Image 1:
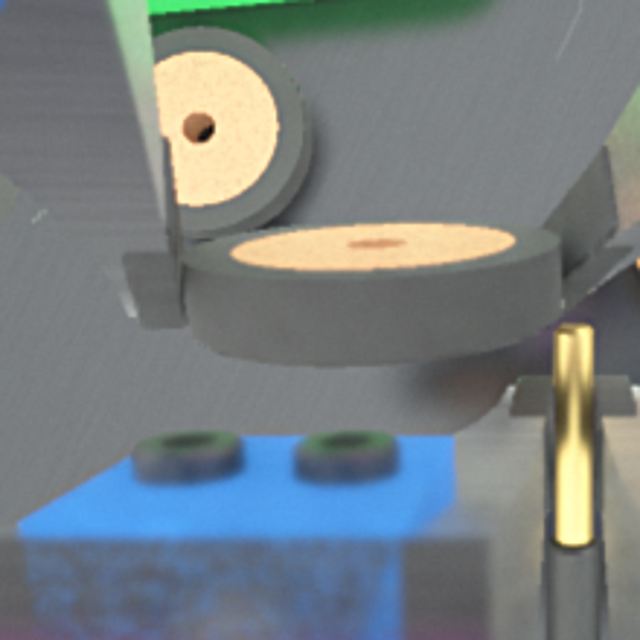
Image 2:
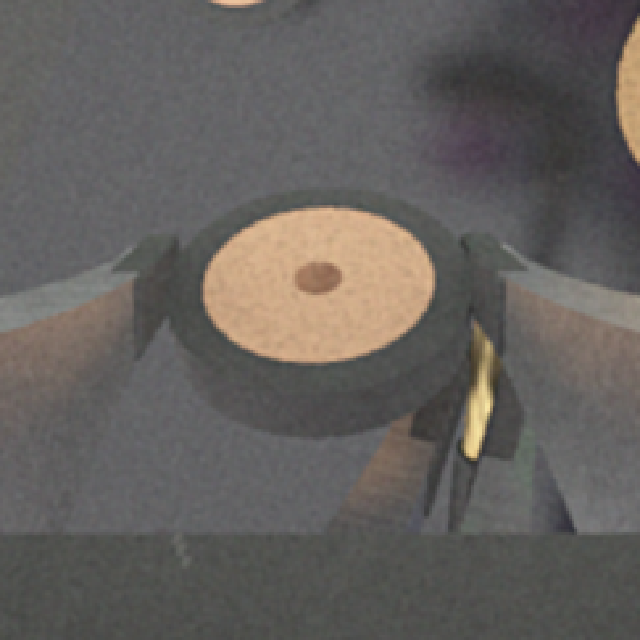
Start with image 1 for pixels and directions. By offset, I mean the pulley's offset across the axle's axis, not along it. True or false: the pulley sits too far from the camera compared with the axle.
False
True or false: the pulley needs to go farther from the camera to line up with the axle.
True
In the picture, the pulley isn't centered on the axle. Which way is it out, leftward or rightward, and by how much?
Leftward, 27.0 mm
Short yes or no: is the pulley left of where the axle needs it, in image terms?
Yes
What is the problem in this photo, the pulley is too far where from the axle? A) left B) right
A
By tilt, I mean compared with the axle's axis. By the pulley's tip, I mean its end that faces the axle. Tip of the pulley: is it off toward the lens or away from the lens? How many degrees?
Away from the lens, 2.1°
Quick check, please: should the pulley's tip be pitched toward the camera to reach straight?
Yes
